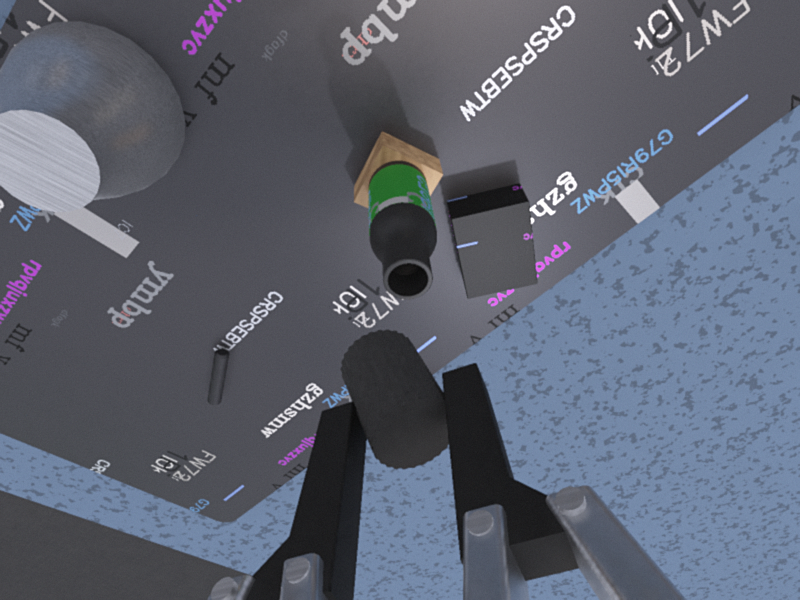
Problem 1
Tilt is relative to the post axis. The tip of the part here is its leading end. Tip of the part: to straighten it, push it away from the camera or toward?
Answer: Toward
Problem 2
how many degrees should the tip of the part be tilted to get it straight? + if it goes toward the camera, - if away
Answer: +6°
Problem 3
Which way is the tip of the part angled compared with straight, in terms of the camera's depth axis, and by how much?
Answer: Away from the camera, 6°
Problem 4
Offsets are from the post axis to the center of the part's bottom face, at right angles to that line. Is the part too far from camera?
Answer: Yes
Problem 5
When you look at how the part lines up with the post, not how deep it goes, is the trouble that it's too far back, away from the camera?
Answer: Yes
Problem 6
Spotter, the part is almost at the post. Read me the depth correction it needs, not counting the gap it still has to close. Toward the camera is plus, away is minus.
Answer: +3.7 mm
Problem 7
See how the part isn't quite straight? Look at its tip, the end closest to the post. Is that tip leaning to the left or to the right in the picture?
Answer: Left
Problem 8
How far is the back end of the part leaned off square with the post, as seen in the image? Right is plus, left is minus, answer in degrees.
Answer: 16°
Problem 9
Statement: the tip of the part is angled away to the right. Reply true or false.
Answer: false
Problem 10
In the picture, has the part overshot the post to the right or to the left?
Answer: It has overshot to the left.
